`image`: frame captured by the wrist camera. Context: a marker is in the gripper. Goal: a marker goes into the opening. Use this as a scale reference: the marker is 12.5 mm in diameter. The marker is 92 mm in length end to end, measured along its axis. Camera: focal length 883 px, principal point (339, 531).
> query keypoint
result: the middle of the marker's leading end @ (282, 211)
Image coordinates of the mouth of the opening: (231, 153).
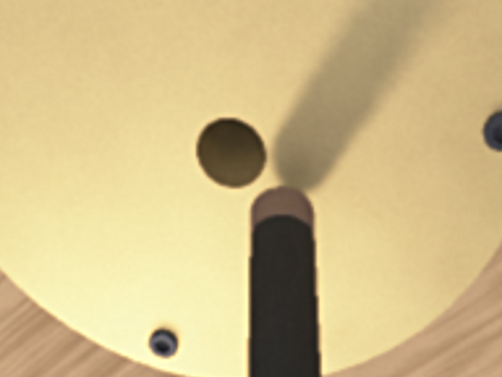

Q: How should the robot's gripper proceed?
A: Tilt the marker's rear end 8° left and 10° toward the camera, pivoting on its leading end. Move the marker 11.9 mm left and 4.7 mm toward the camera. Then guide it straight in.

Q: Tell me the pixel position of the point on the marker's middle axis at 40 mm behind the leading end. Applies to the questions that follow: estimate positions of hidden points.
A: (284, 362)

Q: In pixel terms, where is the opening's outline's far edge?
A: (224, 186)

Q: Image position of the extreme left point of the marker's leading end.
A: (255, 205)

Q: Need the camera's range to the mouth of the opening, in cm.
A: 18.7 cm

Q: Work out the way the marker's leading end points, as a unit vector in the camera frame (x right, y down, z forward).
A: [-0.05, -0.84, 0.55]

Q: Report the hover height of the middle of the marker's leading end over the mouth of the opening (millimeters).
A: 7.2 mm

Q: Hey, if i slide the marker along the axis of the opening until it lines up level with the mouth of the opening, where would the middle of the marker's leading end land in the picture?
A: (285, 194)
